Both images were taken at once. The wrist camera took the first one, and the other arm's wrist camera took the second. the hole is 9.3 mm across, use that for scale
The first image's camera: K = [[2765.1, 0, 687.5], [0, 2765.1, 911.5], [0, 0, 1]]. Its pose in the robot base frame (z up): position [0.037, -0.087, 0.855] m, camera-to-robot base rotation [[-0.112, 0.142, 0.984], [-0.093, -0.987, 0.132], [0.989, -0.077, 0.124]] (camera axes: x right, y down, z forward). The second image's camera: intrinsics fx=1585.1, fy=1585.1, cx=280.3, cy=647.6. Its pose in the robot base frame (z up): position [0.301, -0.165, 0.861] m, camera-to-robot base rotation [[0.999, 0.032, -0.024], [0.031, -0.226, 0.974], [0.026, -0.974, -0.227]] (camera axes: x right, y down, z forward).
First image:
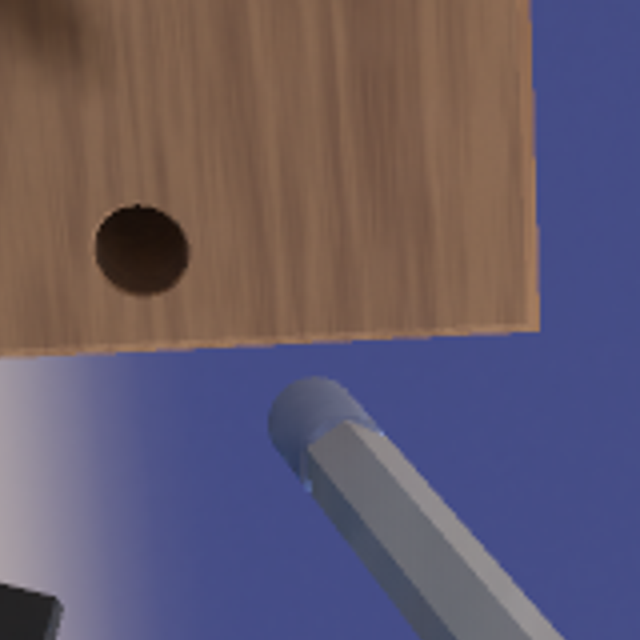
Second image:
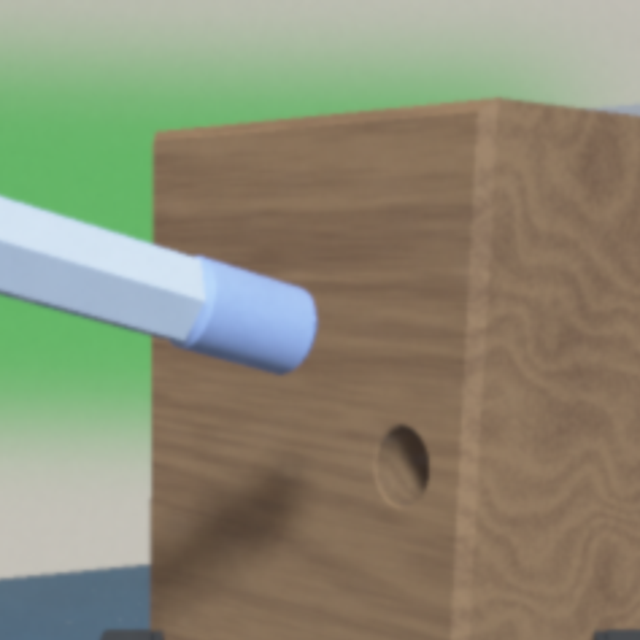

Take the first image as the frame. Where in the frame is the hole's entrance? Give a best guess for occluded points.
[140, 250]
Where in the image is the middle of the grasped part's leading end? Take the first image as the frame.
[310, 418]
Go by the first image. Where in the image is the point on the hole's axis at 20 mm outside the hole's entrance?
[135, 317]
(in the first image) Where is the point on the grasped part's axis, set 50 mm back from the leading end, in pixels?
[463, 606]
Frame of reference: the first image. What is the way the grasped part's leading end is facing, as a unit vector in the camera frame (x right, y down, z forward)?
[-0.36, -0.45, 0.81]
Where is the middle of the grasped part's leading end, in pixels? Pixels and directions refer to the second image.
[295, 333]
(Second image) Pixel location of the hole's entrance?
[401, 467]
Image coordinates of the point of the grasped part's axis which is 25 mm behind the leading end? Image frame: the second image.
[82, 271]
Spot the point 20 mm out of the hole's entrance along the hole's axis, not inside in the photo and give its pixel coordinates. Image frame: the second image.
[265, 476]
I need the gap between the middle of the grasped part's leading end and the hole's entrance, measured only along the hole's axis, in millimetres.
24 mm
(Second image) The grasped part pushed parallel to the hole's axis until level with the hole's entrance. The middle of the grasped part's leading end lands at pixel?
[465, 333]
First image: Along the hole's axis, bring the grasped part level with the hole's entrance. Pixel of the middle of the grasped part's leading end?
[303, 333]
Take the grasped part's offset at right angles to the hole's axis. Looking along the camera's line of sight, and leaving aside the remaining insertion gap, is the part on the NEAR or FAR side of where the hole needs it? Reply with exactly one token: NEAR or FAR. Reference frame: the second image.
NEAR
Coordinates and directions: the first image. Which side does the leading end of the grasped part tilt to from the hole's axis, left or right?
left
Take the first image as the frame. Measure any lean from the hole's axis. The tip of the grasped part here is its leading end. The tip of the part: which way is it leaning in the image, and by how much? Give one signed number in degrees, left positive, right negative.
13°
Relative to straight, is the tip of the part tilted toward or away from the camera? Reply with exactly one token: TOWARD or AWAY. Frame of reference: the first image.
AWAY
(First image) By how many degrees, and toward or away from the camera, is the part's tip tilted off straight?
3 degrees, away from the camera.
